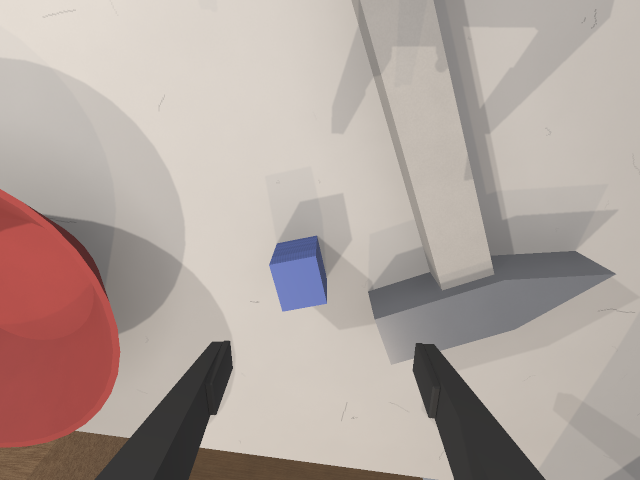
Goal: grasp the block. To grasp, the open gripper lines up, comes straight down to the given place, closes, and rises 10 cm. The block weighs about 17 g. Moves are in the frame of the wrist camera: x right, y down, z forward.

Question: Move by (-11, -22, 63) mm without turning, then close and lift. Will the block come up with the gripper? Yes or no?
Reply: Yes

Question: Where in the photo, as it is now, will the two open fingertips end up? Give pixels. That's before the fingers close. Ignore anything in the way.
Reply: (241, 272) and (361, 273)

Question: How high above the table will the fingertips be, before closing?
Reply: 22 mm

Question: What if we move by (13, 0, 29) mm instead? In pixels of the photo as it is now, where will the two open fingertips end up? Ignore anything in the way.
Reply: (278, 332) and (425, 334)

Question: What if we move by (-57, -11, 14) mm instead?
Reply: (94, 312) and (257, 314)
